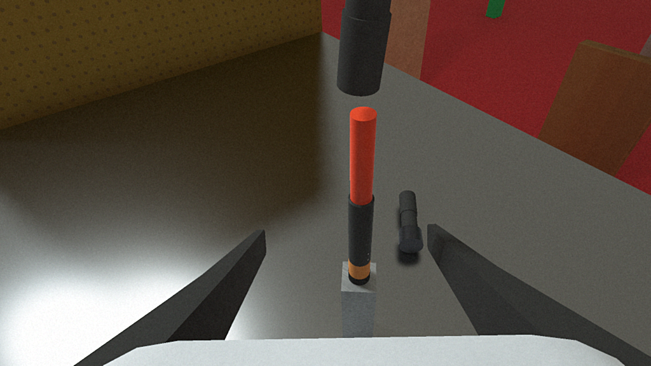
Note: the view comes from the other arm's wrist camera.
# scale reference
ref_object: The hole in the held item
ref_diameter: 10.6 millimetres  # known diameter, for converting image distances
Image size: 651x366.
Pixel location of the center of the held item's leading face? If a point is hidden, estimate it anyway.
(358, 85)
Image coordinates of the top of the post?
(363, 113)
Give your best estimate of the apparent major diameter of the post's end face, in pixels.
27
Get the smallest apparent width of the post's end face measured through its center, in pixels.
15
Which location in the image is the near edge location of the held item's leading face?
(357, 96)
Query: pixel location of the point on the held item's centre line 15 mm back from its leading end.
(363, 43)
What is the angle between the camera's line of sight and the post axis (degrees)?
57.7
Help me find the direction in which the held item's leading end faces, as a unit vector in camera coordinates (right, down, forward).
[-0.05, 0.73, 0.69]
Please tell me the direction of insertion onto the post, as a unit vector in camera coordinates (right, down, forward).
[0.05, 0.73, 0.68]
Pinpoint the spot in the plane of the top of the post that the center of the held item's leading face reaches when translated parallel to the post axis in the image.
(357, 109)
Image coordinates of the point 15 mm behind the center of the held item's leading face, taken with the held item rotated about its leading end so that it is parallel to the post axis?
(358, 43)
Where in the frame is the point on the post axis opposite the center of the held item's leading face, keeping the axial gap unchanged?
(364, 89)
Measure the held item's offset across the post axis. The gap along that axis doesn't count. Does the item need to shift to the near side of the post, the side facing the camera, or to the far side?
near
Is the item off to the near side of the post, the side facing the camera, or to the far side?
far
